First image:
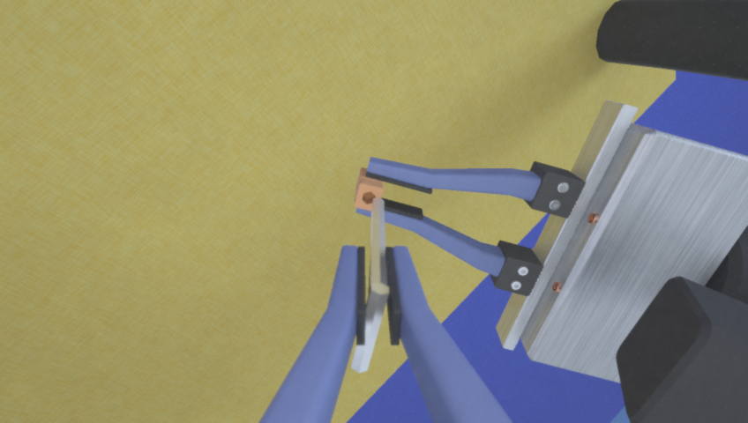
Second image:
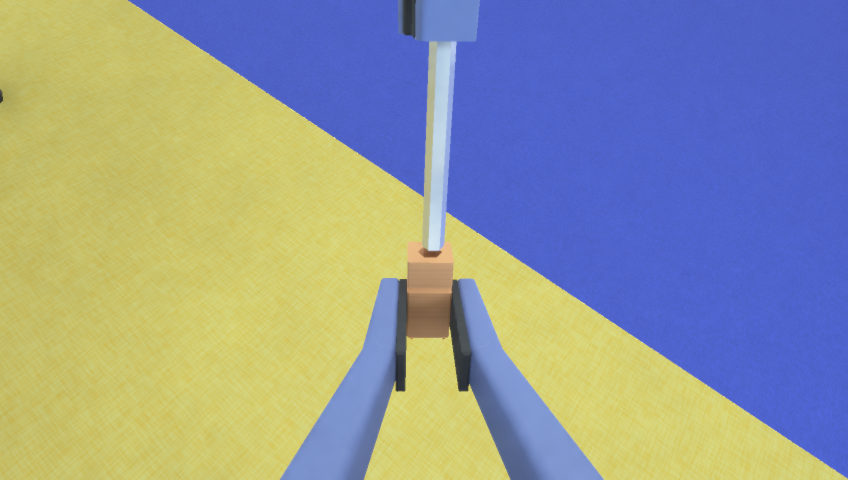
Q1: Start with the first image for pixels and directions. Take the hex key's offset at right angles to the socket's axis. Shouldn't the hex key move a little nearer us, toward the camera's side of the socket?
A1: Yes

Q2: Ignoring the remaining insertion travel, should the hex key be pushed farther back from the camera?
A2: No.

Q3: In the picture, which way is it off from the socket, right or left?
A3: right

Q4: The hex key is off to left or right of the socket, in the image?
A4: Right

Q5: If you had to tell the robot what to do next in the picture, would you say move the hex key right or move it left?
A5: I'd say move it left.
